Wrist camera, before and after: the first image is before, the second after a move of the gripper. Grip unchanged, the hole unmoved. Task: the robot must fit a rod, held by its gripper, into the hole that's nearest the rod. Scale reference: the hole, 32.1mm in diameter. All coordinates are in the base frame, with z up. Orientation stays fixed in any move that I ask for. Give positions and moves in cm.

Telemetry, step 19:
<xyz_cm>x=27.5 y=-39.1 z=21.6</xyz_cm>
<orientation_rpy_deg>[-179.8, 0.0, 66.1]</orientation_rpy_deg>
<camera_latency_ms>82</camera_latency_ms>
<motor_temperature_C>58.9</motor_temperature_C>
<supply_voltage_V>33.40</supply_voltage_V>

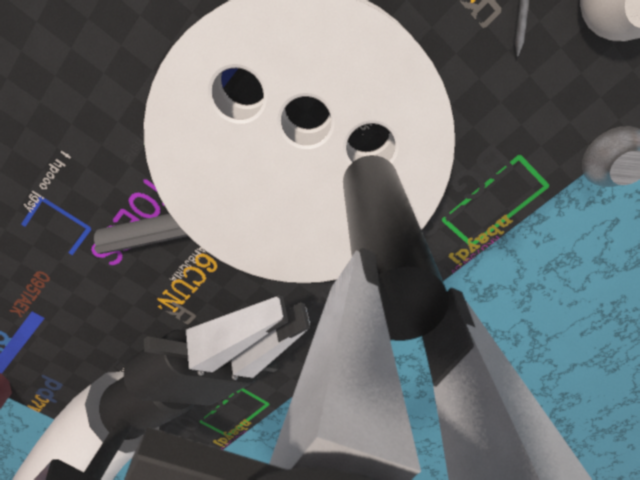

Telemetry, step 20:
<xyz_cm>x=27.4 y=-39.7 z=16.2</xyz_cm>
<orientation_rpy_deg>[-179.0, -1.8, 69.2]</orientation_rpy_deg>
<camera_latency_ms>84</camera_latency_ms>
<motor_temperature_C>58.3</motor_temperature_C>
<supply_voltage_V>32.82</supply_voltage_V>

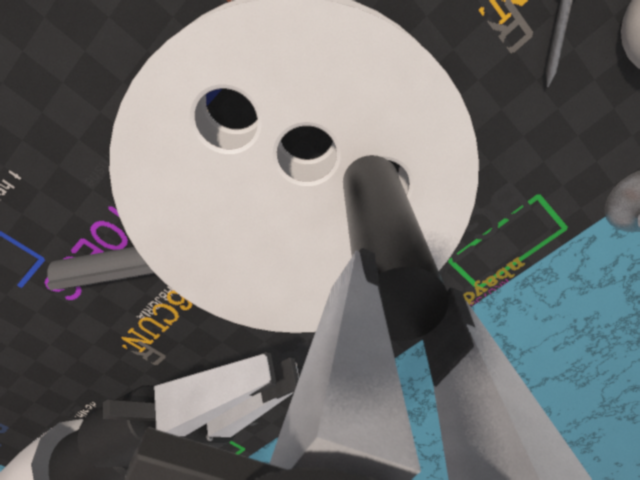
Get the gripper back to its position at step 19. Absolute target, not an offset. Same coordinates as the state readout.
x=27.5 y=-39.1 z=21.6
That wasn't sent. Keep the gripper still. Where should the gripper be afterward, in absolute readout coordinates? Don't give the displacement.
x=27.4 y=-39.7 z=16.2
